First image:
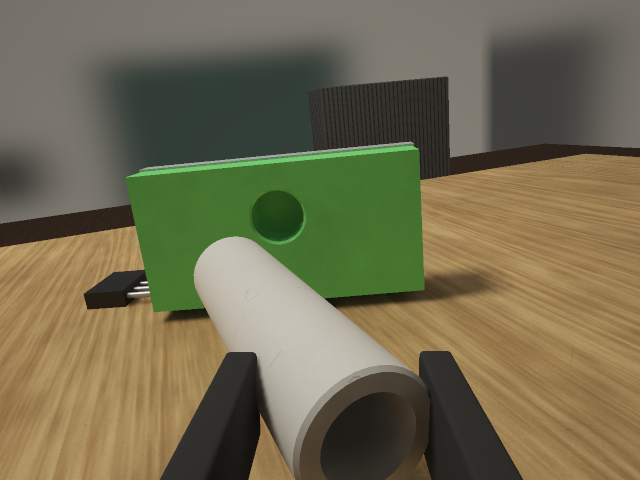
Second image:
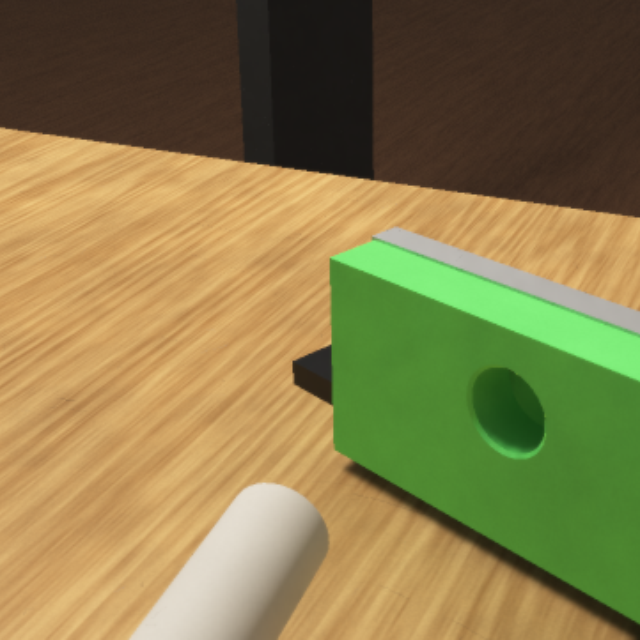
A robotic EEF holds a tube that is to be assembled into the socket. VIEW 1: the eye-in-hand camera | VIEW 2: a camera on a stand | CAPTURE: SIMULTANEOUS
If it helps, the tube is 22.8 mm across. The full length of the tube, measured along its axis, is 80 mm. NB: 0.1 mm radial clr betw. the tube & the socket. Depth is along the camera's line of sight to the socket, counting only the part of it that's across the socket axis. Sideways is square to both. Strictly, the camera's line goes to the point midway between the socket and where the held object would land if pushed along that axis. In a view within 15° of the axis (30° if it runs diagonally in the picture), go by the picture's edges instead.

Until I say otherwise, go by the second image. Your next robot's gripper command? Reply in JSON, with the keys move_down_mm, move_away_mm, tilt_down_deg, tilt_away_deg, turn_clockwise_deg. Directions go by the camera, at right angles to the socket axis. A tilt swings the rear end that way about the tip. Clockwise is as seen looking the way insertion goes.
{"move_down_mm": 3.3, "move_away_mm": -3.8, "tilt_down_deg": -18, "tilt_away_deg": 18, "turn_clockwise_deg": 0}
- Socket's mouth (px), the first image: (277, 216)
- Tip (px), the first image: (233, 274)
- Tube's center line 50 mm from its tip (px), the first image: (294, 349)
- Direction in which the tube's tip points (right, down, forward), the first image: [-0.41, -0.23, 0.88]
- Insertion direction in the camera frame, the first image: [0.02, -0.28, 0.96]
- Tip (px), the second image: (279, 528)
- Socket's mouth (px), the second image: (505, 412)
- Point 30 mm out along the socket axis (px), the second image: (424, 460)
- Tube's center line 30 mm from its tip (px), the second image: (215, 624)
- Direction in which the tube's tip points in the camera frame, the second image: [0.36, -0.36, 0.86]
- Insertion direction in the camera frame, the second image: [0.73, -0.26, 0.64]
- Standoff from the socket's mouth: 70.6 mm
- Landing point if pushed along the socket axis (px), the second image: (489, 405)
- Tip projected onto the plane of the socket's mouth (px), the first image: (266, 218)
